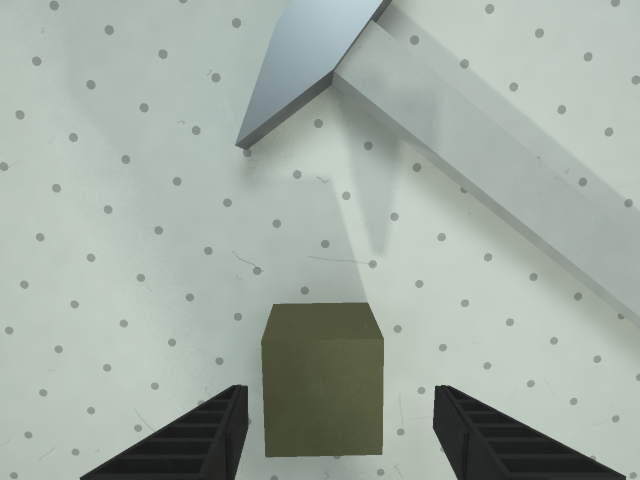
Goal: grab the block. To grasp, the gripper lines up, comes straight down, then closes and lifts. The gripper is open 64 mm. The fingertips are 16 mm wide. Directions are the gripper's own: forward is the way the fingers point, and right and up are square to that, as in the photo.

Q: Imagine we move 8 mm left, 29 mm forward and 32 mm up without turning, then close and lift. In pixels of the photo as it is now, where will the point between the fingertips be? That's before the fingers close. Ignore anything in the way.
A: [318, 291]

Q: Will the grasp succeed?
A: No

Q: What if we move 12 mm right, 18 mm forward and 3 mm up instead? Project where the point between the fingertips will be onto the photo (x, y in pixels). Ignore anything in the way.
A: [368, 372]

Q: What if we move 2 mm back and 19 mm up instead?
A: [342, 355]

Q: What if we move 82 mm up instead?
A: [345, 164]

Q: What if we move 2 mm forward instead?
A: [340, 402]

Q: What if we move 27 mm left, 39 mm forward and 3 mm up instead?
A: [273, 350]

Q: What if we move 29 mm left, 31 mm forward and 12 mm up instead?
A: [267, 338]
